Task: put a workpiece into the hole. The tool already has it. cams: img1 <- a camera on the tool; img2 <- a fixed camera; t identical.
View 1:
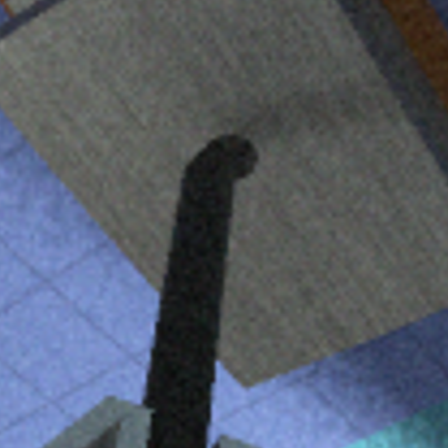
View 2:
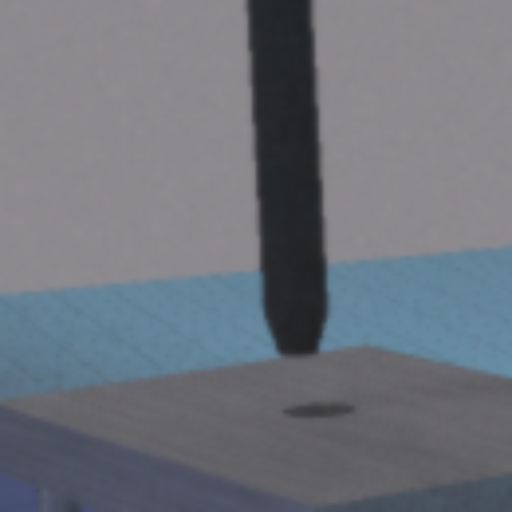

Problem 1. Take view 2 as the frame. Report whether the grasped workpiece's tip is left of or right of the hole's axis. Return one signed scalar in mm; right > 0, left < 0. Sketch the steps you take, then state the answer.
Tip at (298, 352), hole at (319, 410)
Gap along the axis ≈ 5.8 mm
Pushed straight in, it lands at (301, 405)
Its miss has a component of 17.5 px left
Scale that way ≈ 9.23 px/mm
Offset = 17.5 / 9.23 = 1.9 mm
Answer: -1.9
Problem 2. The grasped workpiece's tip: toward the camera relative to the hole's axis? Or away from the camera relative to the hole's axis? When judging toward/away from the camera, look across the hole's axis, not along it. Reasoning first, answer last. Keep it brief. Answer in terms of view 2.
View 2: tip at (298, 352), hole at (319, 410)
View 1: tip at (211, 160), hole at (230, 157)
Let g be the gap along the axis, d the offset away from view 2's camera, and s the offset to the right in view 2
s ≈ -1.9 mm
In view 2 it looks 6.3 mm out along the axis: 0.98 g + 0.18 d = 6.3
In view 1 it looks 0.7 mm out along the axis: 0.56 g - 0.81 d - 0.16 s = 0.7
Solving: g = 5.8 mm, d = 3.5 mm
Answer: away
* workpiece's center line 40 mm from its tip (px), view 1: (181, 374)
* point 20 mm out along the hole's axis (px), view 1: (217, 245)
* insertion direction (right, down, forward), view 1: [0.02, -0.57, 0.82]
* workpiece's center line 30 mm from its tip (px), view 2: (283, 78)
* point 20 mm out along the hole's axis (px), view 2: (307, 226)
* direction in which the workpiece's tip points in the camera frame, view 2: [0.05, 1.00, 0.02]
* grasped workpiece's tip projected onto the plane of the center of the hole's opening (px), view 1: (215, 137)
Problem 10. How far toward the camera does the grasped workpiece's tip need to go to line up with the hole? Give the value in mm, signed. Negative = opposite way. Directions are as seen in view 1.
-3.0
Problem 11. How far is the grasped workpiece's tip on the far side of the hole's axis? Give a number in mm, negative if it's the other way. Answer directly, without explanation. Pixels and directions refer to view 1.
-3.0
